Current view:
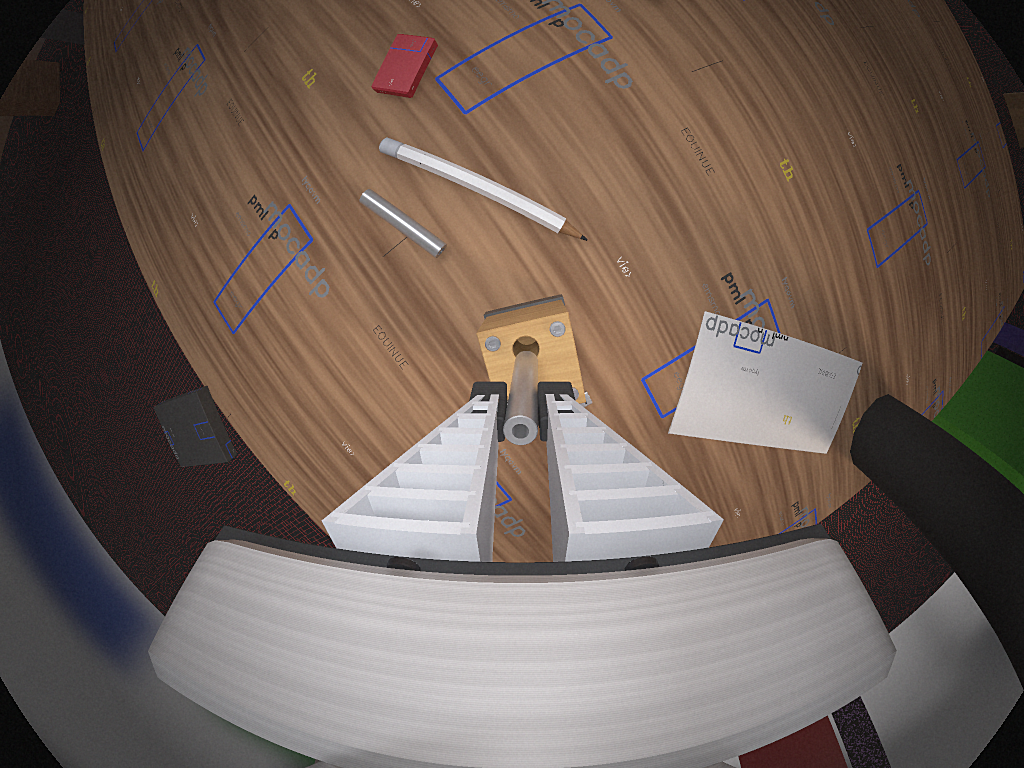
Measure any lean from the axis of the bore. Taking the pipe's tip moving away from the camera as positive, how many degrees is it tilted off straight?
-2.7°
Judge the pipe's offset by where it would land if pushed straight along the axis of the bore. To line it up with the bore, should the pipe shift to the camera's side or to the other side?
the camera's side
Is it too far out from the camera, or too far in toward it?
Too far out from the camera, 3.3 mm.
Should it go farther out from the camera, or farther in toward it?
Farther in toward the camera, 3.3 mm.
